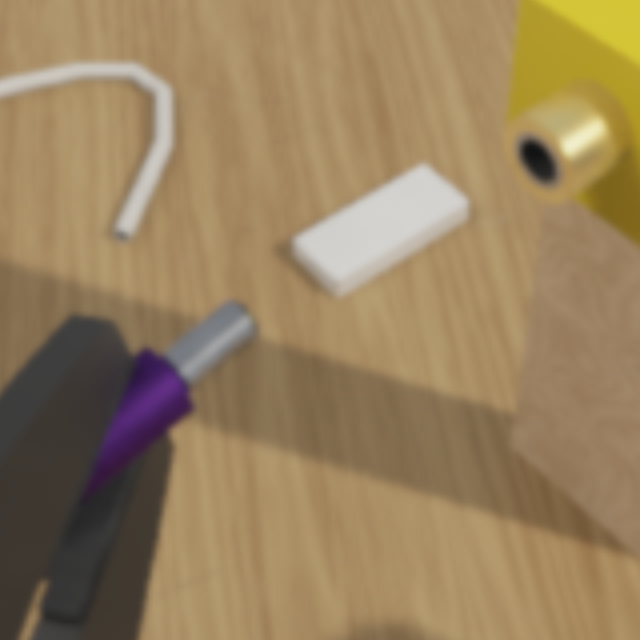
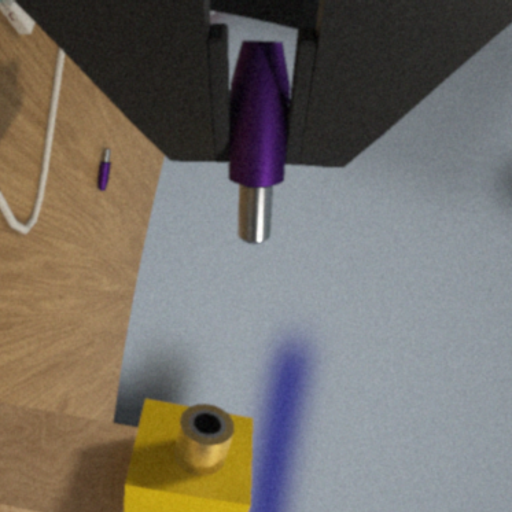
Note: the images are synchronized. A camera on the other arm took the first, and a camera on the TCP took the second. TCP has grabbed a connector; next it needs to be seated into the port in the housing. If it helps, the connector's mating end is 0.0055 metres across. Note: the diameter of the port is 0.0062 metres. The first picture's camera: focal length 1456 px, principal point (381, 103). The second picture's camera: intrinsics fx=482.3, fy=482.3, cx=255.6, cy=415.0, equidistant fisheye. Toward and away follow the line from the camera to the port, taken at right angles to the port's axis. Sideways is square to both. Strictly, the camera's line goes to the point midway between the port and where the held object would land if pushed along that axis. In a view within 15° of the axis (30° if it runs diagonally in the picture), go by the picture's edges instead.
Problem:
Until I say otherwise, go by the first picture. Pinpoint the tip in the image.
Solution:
(248, 314)
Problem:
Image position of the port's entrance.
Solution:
(538, 160)
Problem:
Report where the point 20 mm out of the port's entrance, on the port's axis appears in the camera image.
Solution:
(421, 239)
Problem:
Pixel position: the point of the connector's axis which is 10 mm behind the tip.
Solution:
(177, 372)
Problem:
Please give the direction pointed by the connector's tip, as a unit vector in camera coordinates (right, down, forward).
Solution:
[0.74, -0.57, 0.36]
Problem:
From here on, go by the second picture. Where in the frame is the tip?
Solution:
(253, 239)
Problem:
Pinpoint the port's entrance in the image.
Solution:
(207, 423)
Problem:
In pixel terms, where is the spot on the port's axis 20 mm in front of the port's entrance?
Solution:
(225, 353)
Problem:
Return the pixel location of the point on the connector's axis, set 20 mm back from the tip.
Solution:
(258, 124)
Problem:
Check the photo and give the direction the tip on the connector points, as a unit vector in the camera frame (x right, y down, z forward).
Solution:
[-0.04, 0.70, 0.71]
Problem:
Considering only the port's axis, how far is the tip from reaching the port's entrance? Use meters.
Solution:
0.042 m
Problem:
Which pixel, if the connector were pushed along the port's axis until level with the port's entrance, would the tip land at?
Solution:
(209, 409)
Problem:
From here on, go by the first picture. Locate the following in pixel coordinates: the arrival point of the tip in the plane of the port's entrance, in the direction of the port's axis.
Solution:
(513, 142)
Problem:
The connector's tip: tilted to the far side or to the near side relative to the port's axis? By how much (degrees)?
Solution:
10 degrees to the near side
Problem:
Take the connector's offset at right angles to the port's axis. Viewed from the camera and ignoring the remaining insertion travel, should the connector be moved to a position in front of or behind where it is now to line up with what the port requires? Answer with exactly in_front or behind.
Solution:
in_front
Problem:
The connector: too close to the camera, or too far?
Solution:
Too far
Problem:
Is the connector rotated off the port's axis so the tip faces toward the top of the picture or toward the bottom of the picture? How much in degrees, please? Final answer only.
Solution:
6 degrees up
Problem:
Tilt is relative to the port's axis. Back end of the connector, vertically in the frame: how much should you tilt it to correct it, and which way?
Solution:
6°, up
